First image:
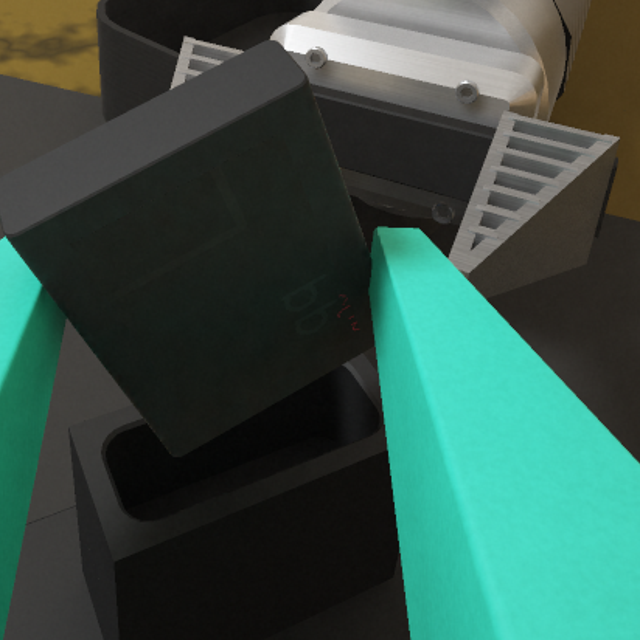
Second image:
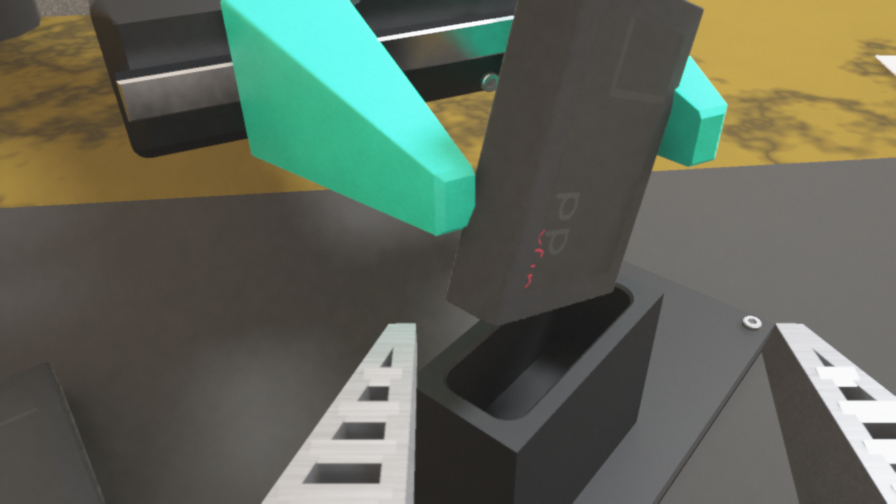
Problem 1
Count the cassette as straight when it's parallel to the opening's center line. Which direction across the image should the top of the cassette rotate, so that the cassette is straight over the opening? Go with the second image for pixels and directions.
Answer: Left
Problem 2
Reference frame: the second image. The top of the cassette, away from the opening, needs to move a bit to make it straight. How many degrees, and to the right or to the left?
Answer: 11° to the left
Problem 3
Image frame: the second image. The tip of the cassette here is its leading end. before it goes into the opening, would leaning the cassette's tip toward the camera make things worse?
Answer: yes
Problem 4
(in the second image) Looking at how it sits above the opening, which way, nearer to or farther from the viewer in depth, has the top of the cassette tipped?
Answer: Away from the viewer
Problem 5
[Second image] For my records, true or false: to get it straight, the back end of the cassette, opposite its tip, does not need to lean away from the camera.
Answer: True
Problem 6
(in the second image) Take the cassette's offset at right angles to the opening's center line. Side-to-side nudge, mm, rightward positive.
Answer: 2 mm
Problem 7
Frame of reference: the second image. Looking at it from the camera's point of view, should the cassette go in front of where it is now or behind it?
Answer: behind
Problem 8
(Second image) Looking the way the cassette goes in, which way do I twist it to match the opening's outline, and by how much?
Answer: Counterclockwise, 4°
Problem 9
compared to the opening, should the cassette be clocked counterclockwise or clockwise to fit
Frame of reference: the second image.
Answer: counterclockwise
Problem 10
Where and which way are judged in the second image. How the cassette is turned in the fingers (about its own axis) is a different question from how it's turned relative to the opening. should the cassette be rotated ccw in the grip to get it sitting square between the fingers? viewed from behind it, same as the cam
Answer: no
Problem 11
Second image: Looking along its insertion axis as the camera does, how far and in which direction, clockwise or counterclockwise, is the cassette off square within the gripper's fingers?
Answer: It's 23° counterclockwise off square in the fingers.
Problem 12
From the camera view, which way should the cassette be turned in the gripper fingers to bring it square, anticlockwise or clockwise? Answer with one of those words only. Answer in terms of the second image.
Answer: clockwise
